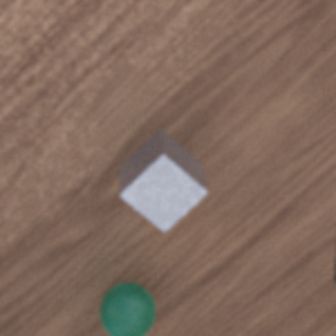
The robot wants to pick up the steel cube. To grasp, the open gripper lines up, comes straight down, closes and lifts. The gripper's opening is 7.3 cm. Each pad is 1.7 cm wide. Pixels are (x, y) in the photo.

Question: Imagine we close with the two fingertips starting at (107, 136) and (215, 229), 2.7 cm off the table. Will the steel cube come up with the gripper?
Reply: Yes.
